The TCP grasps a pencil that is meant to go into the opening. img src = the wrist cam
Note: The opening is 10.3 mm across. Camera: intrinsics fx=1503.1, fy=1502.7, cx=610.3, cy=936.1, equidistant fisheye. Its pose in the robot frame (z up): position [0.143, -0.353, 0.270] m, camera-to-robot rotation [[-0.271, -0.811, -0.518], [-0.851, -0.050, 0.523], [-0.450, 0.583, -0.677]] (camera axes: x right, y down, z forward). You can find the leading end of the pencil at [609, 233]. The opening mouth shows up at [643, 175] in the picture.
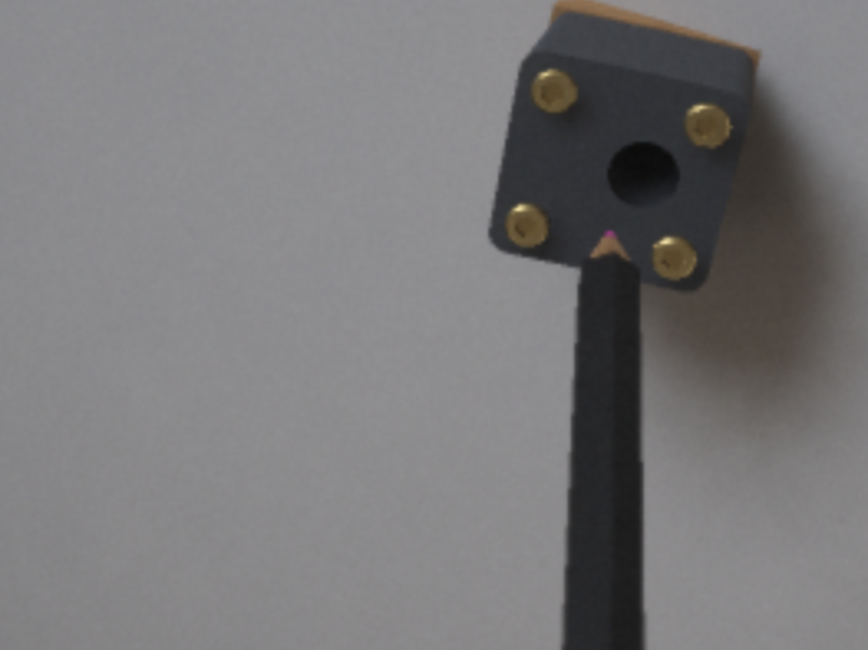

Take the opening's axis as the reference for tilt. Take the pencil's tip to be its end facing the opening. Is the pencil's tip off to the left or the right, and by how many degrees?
The left, 8°
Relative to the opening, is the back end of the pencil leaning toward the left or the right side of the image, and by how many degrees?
Toward the right side, 8 degrees
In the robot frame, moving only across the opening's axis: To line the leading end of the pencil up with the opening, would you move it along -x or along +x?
-x
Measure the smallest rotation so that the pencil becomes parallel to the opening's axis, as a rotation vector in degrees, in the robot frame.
[-2, 12, 4]
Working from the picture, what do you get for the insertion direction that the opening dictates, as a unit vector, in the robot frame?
[0.19, 0.31, -0.93]
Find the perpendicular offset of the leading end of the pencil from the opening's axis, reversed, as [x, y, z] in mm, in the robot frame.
[-3.3, 0.1, -0.6]
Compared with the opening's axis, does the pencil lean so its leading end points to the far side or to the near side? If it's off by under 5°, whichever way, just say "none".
Near side
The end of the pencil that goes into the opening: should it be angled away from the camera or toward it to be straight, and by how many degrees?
Away from the camera, 9°
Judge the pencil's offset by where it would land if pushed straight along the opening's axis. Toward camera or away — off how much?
2.7 mm toward the camera.
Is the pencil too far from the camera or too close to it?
Too close to the camera, by 2.7 mm.
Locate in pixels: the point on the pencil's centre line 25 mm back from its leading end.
[607, 346]
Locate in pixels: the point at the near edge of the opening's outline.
[653, 143]
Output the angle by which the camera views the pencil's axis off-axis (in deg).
30°
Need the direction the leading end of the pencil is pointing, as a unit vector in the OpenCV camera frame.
[0.01, -0.83, 0.55]
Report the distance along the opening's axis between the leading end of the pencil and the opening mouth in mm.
36.7 mm
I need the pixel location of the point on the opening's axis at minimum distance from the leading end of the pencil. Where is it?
[618, 257]
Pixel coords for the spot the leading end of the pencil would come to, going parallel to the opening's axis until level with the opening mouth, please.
[636, 154]
